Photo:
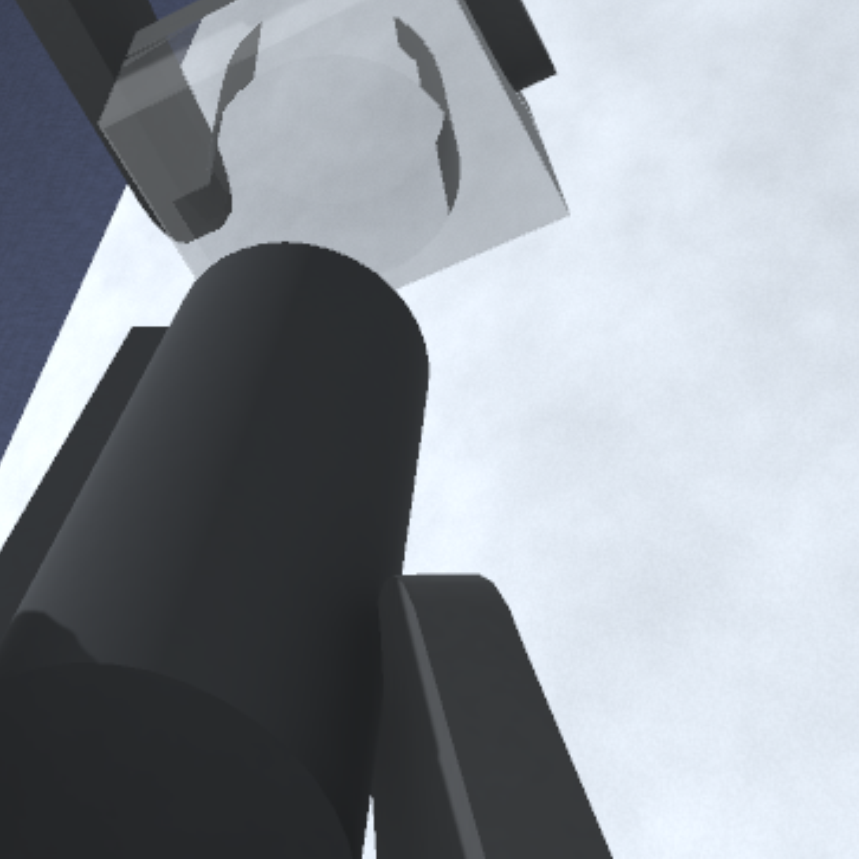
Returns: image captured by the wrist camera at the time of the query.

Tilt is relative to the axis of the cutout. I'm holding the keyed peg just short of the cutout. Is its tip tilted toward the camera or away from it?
Away from the camera.
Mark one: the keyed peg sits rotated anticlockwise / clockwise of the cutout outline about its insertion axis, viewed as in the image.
clockwise
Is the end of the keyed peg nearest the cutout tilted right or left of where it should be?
right
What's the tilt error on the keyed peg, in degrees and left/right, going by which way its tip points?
9° right
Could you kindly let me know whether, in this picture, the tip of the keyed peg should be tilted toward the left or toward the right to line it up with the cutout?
The tip should be tilted toward the left.
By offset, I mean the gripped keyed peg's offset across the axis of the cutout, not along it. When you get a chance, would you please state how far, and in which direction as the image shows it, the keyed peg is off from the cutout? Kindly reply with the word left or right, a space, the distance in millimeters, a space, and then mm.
left 2 mm
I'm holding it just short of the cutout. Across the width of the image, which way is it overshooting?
To the left.
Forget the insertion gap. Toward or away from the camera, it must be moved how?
Toward the camera
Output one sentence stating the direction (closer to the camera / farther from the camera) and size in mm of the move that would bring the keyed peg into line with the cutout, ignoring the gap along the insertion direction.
Move it 6 mm closer to the camera.
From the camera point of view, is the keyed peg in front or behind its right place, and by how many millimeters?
Behind, 6 mm
